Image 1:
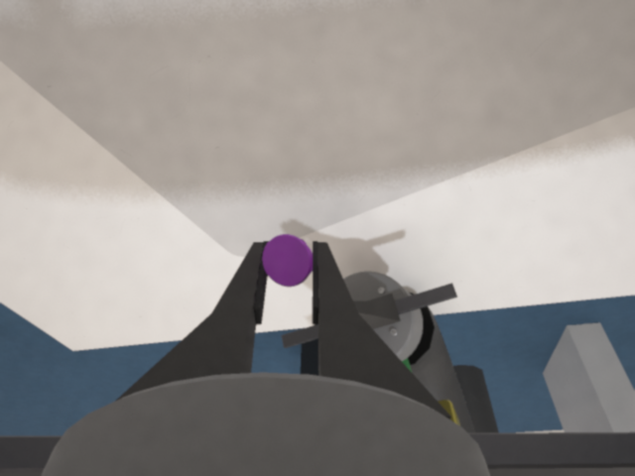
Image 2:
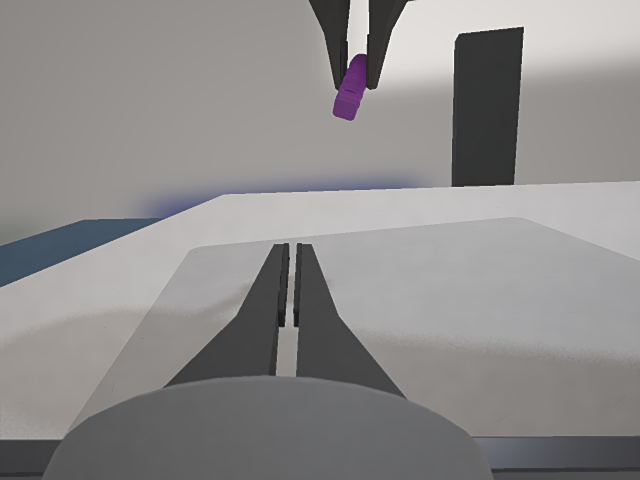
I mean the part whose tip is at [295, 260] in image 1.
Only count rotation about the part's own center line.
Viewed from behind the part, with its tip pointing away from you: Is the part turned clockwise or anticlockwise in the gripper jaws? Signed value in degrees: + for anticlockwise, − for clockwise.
25.9

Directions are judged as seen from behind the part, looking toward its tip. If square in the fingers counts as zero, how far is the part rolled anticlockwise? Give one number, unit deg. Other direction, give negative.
25.9

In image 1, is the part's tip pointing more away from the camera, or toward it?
Away

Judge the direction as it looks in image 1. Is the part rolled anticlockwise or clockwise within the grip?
Anticlockwise

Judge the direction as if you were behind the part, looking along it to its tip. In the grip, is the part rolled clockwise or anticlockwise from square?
Anticlockwise
